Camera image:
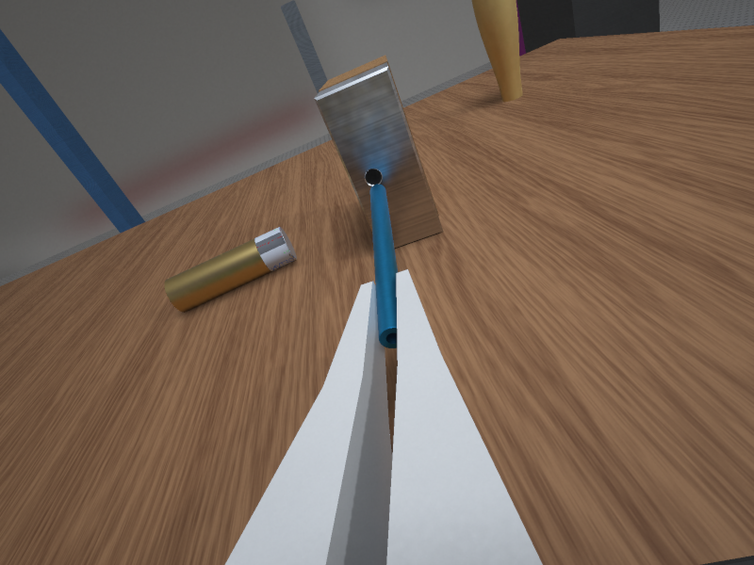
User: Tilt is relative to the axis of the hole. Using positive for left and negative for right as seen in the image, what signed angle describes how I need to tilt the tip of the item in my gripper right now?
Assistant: -2°

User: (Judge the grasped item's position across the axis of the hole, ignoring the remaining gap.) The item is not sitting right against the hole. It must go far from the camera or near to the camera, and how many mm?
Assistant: Near to the camera, by 5 mm.

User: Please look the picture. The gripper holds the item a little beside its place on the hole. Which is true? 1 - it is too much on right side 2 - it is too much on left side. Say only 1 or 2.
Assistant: 1
